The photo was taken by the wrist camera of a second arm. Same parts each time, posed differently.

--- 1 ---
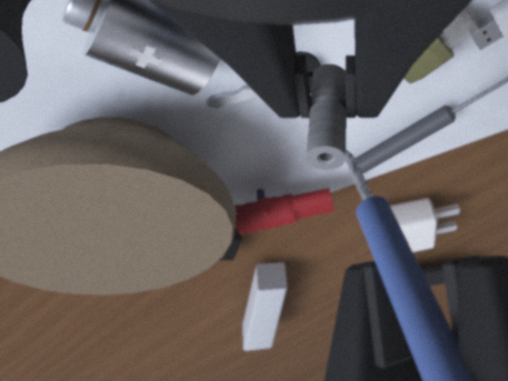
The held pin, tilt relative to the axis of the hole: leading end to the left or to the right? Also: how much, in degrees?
left, 14 degrees
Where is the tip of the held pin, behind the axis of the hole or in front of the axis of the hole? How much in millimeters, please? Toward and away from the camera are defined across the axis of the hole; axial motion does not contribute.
in front, 6.2 mm
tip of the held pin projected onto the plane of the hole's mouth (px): (346, 143)

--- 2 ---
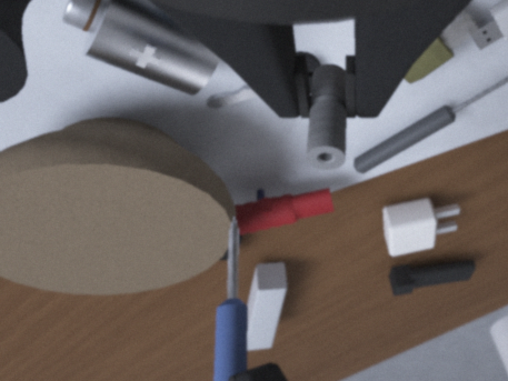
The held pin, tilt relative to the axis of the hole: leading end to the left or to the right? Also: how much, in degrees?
left, 8 degrees
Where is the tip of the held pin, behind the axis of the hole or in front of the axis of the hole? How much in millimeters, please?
behind, 12.6 mm
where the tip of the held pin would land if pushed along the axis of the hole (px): (241, 178)

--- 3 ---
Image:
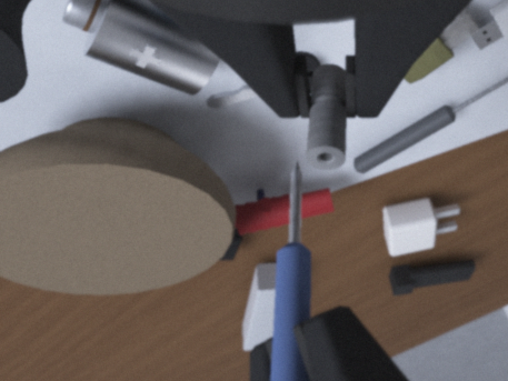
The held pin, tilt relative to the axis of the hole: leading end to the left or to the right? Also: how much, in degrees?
left, 3 degrees
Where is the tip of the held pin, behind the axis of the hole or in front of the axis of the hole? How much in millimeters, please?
in front, 7.5 mm
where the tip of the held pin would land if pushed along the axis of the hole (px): (299, 136)

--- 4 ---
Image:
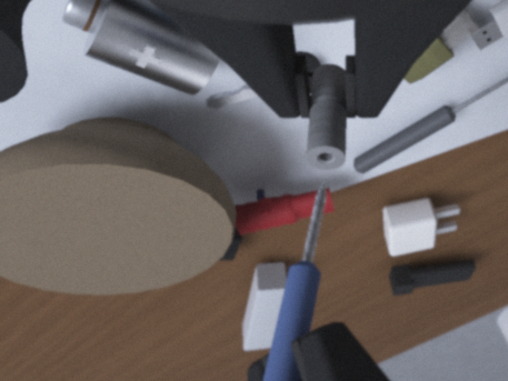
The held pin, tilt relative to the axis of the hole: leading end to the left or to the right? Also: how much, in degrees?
right, 8 degrees
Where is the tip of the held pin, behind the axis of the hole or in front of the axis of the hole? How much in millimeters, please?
in front, 1.5 mm
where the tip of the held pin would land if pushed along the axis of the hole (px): (325, 154)

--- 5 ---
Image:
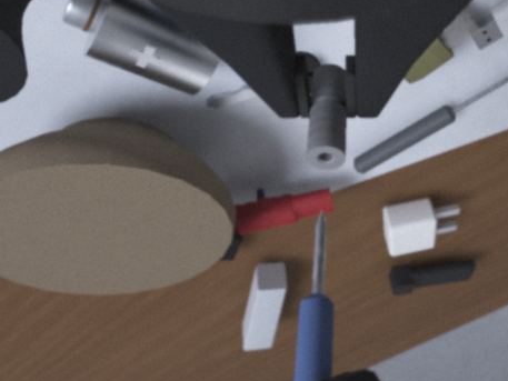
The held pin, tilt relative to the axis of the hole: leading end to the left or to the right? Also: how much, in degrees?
0 degrees
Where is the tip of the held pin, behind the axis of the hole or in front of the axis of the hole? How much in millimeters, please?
behind, 0.2 mm
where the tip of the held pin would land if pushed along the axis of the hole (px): (325, 158)

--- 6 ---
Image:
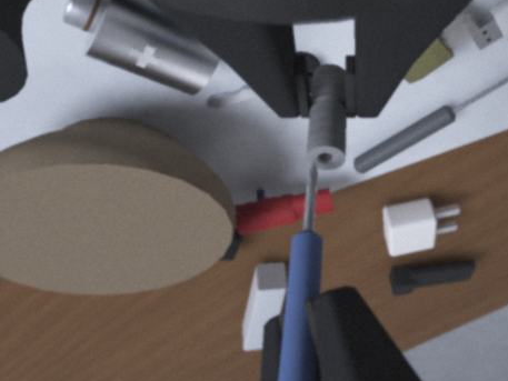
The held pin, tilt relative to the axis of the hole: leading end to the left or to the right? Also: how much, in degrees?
0 degrees
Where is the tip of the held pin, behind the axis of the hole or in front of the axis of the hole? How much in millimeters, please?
behind, 1.0 mm
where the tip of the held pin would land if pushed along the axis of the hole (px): (313, 160)

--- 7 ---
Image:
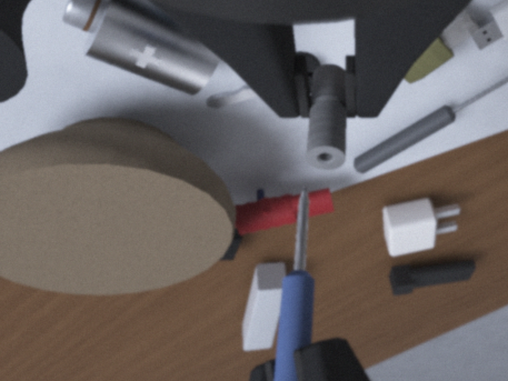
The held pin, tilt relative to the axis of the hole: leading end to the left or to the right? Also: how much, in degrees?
left, 1 degree
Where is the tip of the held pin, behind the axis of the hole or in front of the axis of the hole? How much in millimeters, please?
in front, 0.5 mm
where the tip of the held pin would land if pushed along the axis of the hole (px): (307, 156)

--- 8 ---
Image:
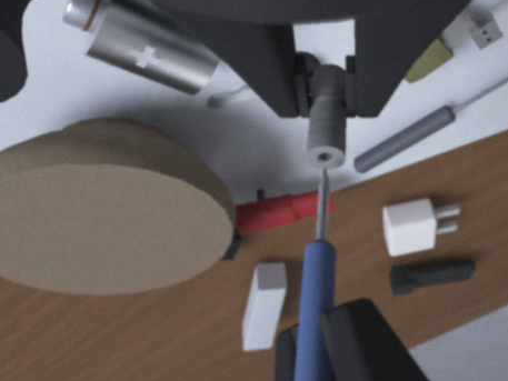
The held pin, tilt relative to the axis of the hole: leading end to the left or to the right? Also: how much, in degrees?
0 degrees
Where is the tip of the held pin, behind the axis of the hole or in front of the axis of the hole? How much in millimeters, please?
0.0 mm
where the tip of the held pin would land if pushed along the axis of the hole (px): (325, 158)
